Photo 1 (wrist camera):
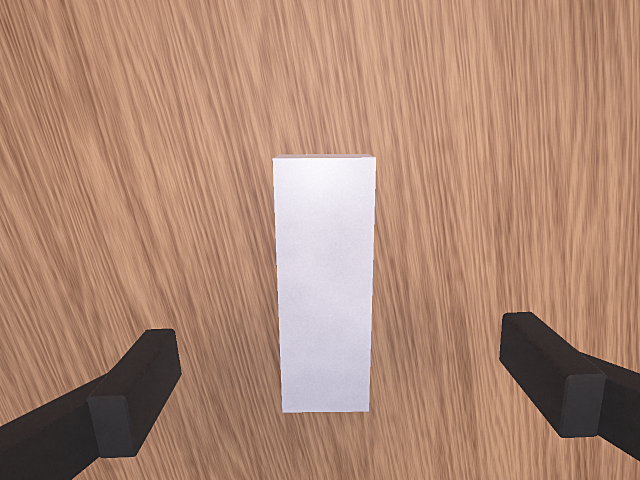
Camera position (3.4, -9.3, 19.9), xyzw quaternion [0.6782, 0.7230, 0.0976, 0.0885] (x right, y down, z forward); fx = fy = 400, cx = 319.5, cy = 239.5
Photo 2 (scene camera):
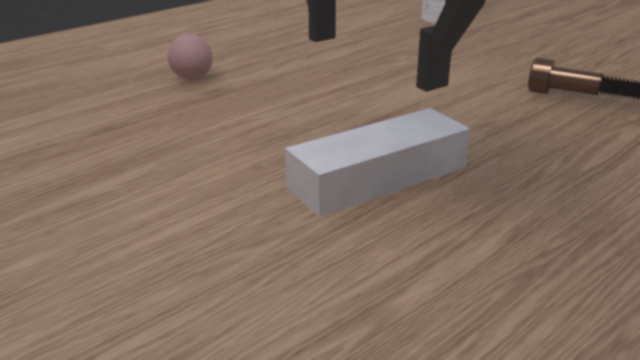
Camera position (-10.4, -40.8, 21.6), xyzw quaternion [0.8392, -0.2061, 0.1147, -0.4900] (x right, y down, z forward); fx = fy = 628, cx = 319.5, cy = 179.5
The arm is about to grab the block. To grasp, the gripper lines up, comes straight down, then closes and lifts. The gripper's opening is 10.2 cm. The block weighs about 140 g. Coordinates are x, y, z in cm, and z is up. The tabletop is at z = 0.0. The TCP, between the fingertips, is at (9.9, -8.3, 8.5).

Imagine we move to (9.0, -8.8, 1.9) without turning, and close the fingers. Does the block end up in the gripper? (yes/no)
yes
